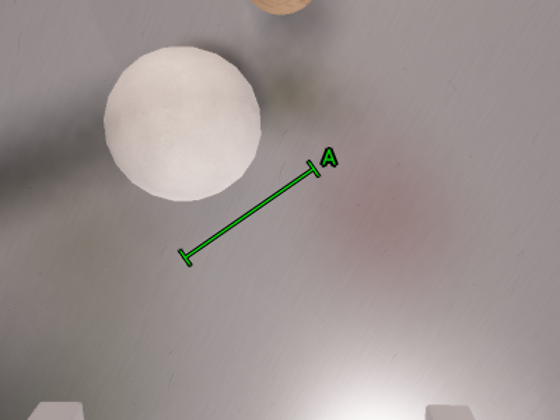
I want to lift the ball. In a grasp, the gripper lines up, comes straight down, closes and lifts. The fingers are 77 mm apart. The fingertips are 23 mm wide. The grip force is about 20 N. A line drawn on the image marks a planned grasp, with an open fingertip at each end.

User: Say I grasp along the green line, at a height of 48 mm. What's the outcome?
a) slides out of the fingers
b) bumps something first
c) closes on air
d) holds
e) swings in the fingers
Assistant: c
